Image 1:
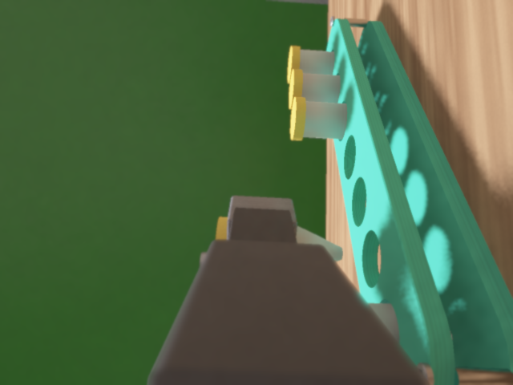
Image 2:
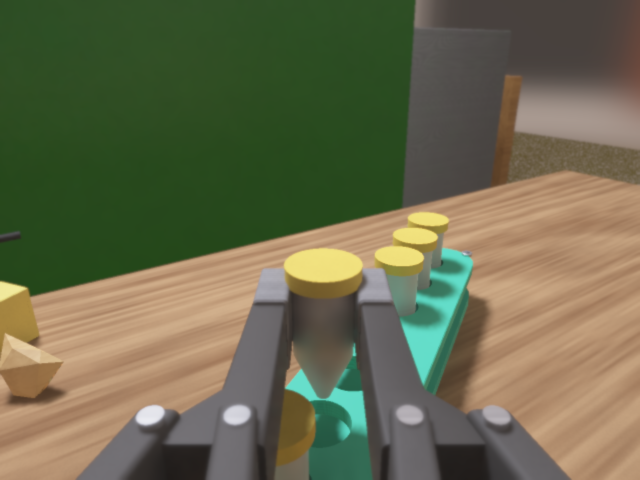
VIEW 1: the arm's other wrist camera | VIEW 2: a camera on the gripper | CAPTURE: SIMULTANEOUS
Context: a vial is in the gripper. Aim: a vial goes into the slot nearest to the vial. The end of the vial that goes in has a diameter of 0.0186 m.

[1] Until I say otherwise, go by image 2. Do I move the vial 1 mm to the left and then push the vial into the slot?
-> Yes. It's already straight, so go ahead.
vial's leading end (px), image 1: [341, 253]
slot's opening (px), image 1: [370, 258]
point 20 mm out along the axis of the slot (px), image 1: [317, 255]
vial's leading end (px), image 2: [323, 394]
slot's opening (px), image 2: [319, 422]
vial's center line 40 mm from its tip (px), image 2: [323, 282]
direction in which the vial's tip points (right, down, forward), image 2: [0.00, 0.93, 0.37]
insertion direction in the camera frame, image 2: [0.00, 0.93, 0.37]
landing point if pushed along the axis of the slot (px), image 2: [323, 421]
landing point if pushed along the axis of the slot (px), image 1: [370, 255]

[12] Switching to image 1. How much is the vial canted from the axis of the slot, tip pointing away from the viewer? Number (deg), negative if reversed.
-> 0
